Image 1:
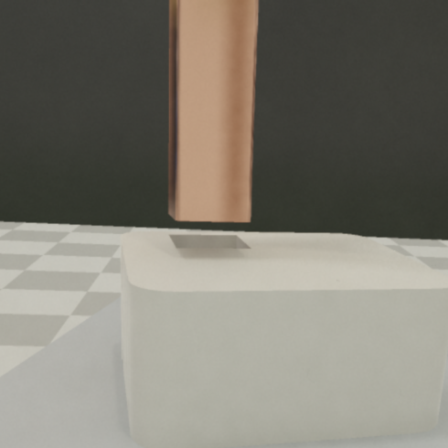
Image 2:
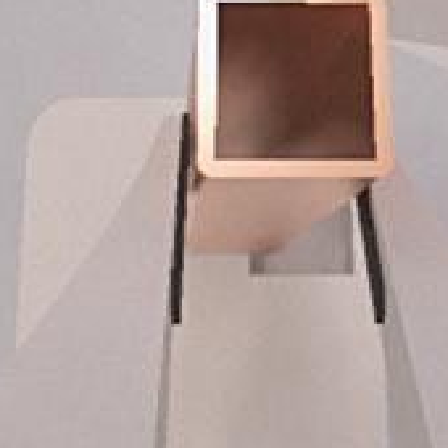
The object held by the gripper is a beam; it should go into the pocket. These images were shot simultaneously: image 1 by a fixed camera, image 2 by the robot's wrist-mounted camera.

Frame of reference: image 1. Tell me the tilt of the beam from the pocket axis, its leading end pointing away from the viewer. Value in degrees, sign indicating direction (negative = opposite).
-3

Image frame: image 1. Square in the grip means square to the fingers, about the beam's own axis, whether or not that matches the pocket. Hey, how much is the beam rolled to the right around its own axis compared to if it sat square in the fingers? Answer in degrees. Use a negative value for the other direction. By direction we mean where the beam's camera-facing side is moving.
0

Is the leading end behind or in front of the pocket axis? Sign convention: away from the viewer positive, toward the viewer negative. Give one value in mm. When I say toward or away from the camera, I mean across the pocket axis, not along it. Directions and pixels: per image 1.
-15.8

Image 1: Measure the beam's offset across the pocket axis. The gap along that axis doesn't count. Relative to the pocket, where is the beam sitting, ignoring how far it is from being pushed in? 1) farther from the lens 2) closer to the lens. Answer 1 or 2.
2
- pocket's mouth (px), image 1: (208,241)
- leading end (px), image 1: (208,217)
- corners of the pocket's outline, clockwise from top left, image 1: (168,234), (236,235), (251,248), (176,248)
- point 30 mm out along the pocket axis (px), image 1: (210,138)
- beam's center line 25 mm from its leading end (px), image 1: (210,123)
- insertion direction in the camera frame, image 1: [-0.06, 0.95, 0.30]
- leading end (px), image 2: (227,202)
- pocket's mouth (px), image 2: (301,220)
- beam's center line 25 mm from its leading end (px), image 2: (234,189)
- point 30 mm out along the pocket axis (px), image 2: (310,206)
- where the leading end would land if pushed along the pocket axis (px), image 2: (227,207)
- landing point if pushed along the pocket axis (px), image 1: (207,251)

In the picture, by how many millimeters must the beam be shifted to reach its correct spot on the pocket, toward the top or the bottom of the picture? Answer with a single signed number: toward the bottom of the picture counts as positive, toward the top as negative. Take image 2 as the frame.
+2.7 mm

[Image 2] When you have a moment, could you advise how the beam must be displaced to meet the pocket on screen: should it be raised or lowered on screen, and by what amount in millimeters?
Lowered, 2.7 mm
